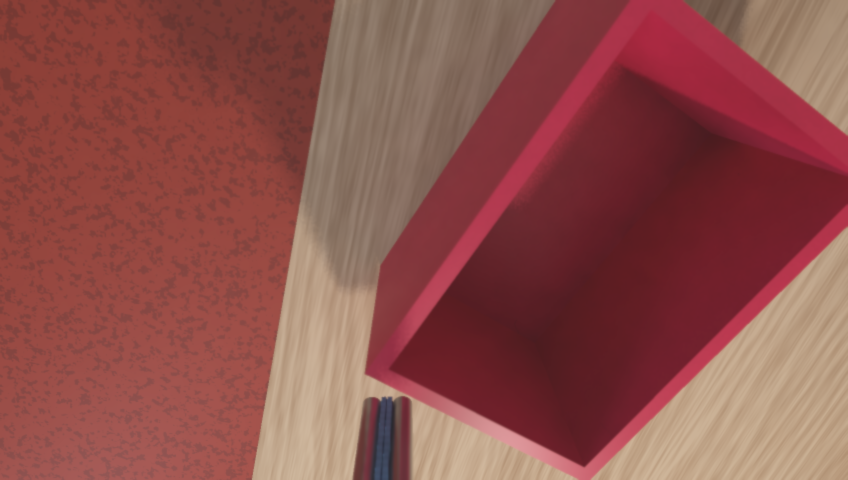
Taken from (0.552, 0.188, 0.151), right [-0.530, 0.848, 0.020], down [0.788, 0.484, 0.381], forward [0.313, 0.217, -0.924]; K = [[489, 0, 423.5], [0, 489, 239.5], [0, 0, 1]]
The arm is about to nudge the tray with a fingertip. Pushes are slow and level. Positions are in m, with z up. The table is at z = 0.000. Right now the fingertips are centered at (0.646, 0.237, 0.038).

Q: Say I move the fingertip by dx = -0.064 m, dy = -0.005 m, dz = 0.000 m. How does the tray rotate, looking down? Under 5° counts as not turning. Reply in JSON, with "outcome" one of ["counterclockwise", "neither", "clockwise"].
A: {"outcome": "clockwise"}

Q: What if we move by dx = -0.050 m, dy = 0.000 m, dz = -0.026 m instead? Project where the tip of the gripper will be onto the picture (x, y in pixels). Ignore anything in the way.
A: (473, 256)
